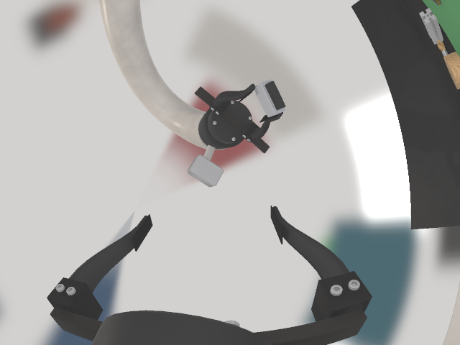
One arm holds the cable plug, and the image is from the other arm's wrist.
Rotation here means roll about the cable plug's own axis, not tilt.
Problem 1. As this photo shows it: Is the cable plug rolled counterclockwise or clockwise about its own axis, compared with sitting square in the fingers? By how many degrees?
25° clockwise
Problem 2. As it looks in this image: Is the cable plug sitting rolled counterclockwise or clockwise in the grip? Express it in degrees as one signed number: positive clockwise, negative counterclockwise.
25
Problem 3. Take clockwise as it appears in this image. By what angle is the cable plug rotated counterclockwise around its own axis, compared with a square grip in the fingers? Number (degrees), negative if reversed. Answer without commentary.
-25
